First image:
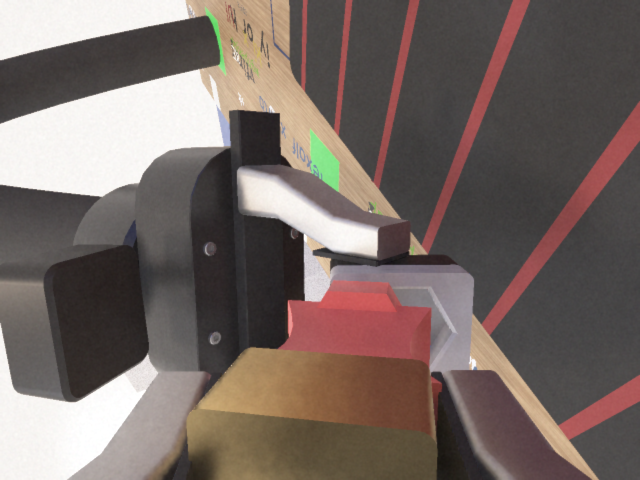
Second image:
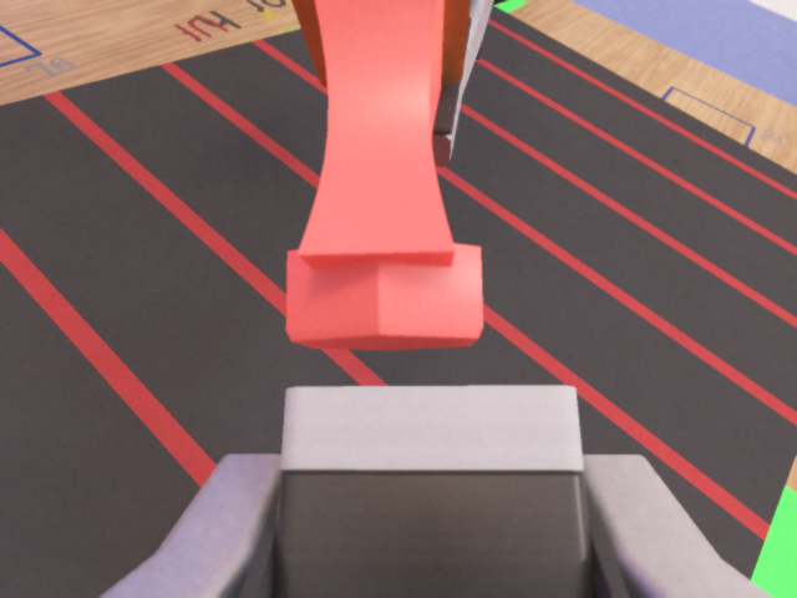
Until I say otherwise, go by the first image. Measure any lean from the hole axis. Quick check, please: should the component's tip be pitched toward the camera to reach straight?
Yes

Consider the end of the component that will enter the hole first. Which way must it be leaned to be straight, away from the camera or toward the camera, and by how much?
Toward the camera, 3°

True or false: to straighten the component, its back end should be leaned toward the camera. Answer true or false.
false

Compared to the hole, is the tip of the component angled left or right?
Right.

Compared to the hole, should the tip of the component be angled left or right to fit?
Left.

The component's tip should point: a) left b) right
a

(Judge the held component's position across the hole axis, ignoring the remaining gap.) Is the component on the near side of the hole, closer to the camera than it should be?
Yes

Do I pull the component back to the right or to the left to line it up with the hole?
right

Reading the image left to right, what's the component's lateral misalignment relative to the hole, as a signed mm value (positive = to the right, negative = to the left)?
-10 mm

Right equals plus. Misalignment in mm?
-10 mm
